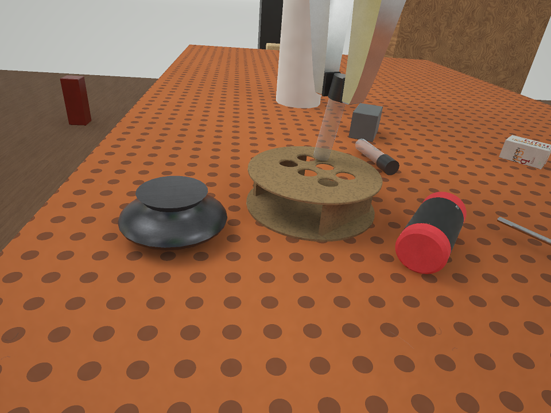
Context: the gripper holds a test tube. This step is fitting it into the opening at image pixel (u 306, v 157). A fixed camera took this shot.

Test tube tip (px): [320, 157]
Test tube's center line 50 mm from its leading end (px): [340, 91]
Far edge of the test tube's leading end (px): [321, 154]
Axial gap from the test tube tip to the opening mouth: 1.8 mm
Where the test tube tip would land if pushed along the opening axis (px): [320, 159]
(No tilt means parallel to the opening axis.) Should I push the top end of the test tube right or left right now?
Left
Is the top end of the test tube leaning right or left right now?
Right
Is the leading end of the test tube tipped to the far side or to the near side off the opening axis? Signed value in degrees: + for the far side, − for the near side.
3.2
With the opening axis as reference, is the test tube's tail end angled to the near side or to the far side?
Near side
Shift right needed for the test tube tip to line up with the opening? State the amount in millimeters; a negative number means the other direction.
-10.6
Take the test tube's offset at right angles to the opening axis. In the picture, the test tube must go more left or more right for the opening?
More left
